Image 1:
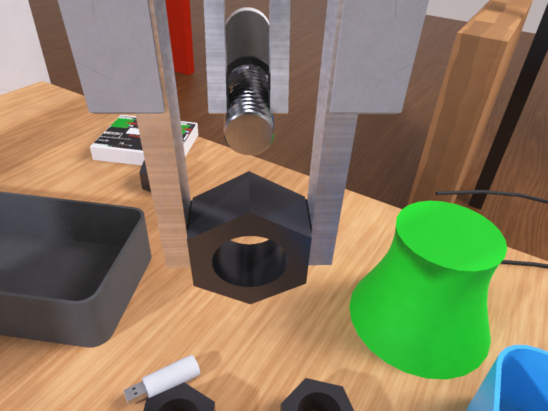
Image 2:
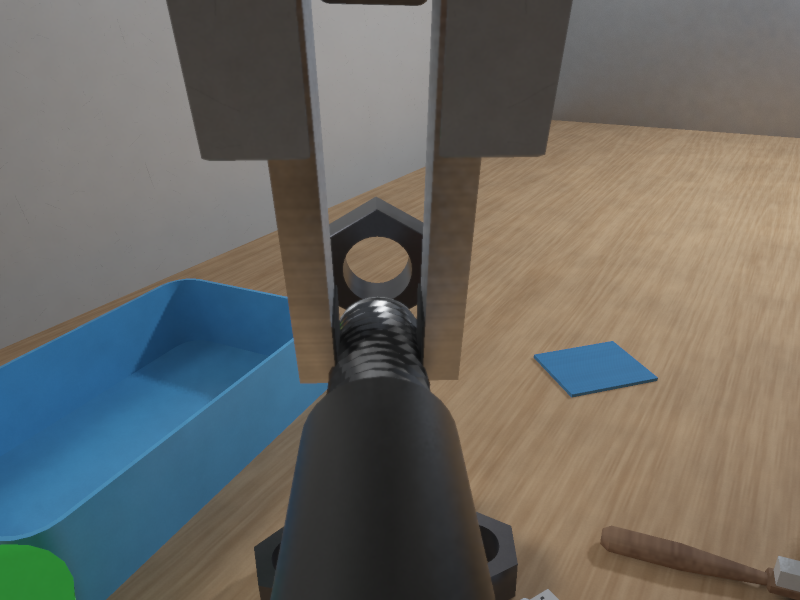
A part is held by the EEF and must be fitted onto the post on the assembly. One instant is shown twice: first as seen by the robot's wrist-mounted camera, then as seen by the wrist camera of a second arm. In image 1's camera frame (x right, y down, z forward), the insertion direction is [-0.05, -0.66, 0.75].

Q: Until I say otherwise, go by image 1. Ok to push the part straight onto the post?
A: Yes. It's lined up and straight, so push it straight on.
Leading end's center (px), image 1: (249, 220)
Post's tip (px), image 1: (249, 135)
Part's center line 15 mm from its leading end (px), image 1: (249, 250)
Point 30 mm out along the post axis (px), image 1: (249, 174)
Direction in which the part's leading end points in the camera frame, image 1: [-0.05, -0.65, 0.75]
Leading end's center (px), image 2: (377, 270)
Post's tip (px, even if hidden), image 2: (378, 335)
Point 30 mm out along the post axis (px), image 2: (377, 296)
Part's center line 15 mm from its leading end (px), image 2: (377, 257)
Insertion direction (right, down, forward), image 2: [0.04, 0.36, -0.93]
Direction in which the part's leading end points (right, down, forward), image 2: [0.04, 0.36, -0.93]
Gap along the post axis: 56.7 mm
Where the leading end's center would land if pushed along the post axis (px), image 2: (378, 335)
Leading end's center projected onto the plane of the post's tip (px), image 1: (248, 135)
